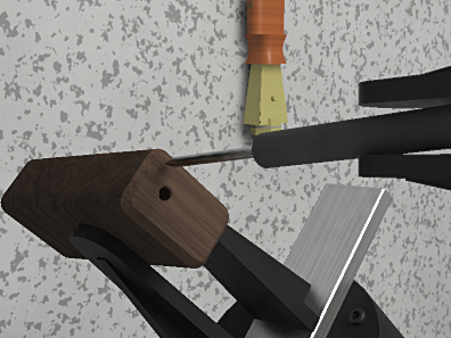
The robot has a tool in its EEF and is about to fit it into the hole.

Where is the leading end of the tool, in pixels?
(165, 163)

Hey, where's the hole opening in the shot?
(165, 194)

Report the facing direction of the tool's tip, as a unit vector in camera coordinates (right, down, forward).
[-0.71, 0.07, 0.70]

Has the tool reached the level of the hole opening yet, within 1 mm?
yes

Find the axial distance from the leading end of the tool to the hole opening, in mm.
0

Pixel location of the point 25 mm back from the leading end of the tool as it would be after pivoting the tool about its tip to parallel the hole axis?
(246, 158)

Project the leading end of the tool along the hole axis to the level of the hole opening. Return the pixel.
(165, 163)

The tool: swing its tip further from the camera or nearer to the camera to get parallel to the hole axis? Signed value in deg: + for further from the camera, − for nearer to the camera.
-0.6

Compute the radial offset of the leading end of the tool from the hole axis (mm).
6
